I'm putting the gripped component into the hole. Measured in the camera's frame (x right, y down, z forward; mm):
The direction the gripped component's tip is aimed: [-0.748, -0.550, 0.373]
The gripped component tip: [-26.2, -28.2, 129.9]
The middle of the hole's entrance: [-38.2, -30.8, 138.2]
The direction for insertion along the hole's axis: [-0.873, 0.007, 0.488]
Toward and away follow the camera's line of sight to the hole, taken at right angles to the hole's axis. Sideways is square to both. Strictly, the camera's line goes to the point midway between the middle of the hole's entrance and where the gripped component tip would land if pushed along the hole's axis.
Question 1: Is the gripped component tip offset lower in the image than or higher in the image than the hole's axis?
Lower

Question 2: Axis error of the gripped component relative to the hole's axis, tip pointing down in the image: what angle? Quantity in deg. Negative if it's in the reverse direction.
-33

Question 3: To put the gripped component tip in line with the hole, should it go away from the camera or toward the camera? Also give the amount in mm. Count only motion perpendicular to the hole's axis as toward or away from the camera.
2.1 mm away
